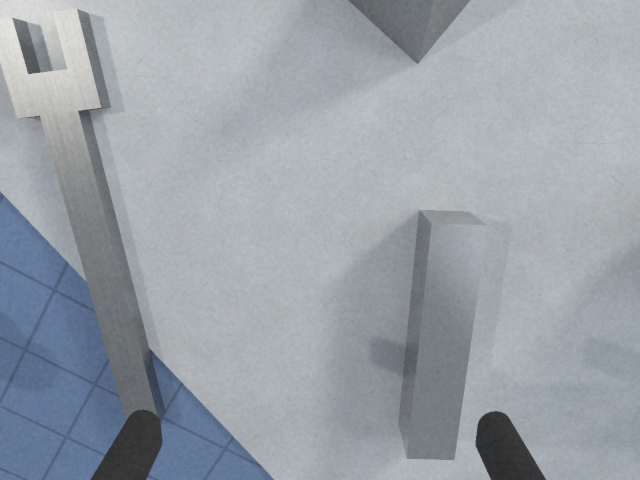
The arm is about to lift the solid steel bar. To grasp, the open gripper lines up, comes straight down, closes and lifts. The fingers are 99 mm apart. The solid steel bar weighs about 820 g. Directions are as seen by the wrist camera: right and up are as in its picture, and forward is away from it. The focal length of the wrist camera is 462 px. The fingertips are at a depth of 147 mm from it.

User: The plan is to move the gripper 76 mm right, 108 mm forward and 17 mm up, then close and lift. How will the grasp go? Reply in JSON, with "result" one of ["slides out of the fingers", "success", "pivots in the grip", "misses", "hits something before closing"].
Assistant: {"result": "success"}
